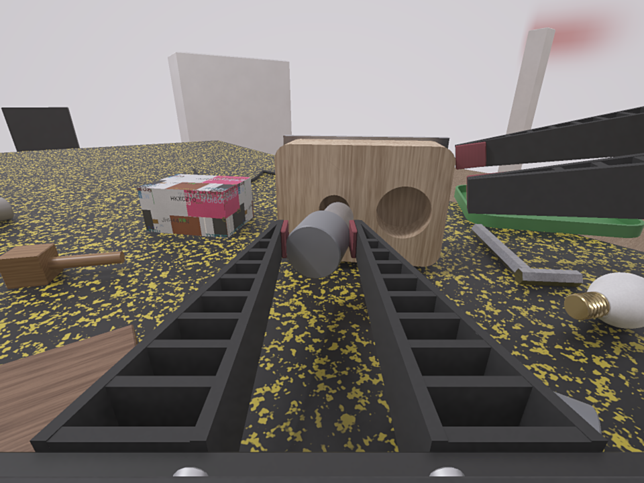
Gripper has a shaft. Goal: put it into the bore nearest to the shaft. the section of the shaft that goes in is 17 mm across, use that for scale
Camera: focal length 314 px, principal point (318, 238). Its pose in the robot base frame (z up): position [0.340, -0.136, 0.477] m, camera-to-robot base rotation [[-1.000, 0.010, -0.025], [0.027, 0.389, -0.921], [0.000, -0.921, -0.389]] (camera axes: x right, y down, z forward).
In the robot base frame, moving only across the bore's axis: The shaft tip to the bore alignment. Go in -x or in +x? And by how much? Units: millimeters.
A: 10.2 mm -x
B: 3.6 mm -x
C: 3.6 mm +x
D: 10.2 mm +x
C
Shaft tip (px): (338, 216)
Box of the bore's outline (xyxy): [319, 195, 349, 224]
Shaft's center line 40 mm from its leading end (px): (317, 245)
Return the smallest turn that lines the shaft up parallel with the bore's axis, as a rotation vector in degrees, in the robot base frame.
[1, 0, 9]
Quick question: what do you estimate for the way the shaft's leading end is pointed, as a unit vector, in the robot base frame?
[-0.32, -0.95, 0.02]
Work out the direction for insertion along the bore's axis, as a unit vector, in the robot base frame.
[-0.17, -0.98, 0.00]
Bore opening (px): (334, 210)
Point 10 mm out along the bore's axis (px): (332, 215)
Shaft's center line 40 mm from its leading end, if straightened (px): (330, 245)
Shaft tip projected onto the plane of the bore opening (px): (340, 210)
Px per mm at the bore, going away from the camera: 1.6
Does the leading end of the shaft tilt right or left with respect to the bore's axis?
Right
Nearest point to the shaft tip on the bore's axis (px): (332, 215)
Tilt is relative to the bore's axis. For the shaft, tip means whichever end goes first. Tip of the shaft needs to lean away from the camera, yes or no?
Yes
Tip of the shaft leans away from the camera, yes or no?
No
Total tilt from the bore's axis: 9 deg
